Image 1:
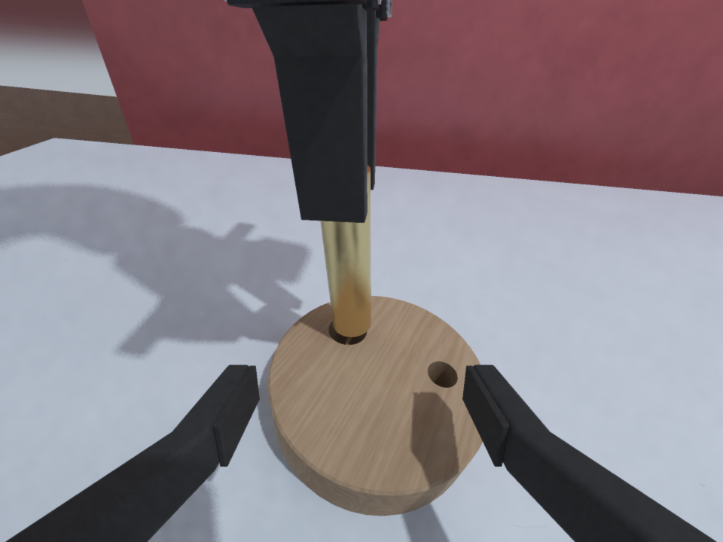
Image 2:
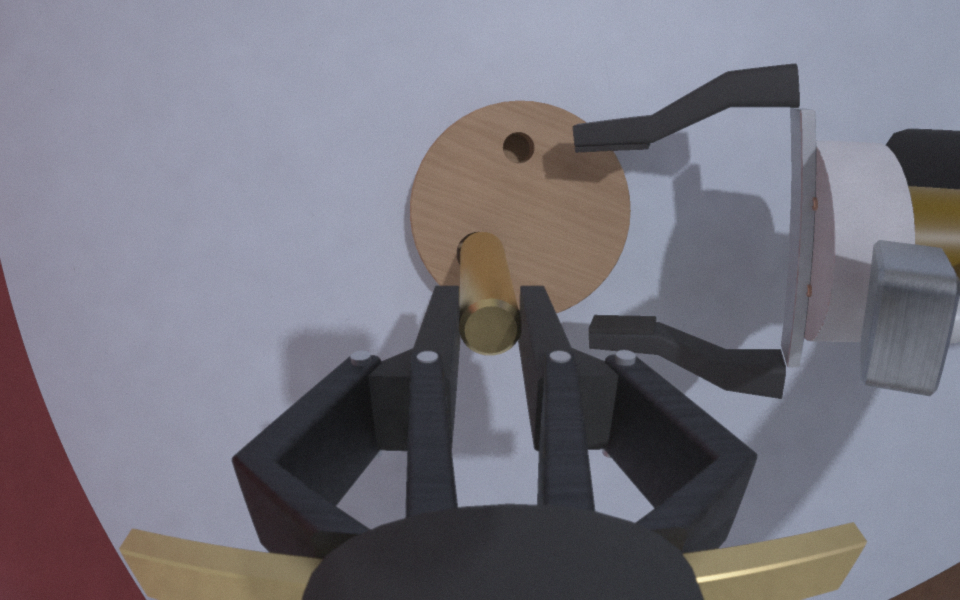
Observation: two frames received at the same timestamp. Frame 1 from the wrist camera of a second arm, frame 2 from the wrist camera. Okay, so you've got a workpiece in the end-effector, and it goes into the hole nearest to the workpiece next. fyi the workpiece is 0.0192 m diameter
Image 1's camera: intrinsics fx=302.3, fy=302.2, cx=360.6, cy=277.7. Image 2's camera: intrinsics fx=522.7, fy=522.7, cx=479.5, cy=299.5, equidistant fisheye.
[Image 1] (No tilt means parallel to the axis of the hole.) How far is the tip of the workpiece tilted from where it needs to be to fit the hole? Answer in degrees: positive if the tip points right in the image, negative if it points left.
+7°
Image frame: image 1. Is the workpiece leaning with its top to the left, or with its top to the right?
Top to the left
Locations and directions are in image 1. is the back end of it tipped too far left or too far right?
left
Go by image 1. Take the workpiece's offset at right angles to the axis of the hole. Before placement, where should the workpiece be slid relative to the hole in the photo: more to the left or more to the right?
It should be slid more to the left.
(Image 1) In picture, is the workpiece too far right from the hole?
Yes
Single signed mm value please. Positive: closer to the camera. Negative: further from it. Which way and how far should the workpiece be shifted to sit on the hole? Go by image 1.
-2
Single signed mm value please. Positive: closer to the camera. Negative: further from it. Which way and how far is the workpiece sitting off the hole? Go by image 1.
2
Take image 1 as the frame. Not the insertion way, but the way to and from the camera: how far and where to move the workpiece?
2 mm farther from the camera
